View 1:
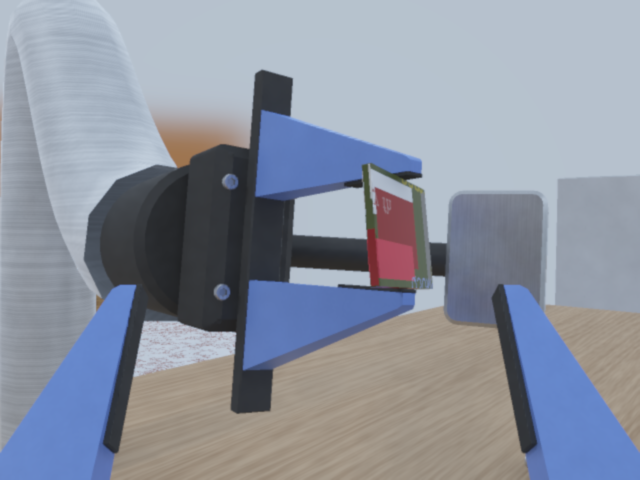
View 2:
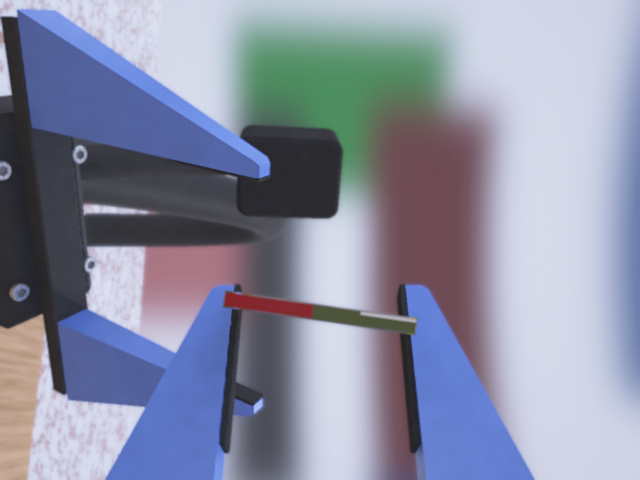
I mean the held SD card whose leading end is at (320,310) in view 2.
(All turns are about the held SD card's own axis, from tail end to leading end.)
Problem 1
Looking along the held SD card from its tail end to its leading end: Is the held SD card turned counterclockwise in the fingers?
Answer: No

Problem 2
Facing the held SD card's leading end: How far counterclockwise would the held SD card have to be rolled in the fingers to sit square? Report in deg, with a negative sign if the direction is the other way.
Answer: -8
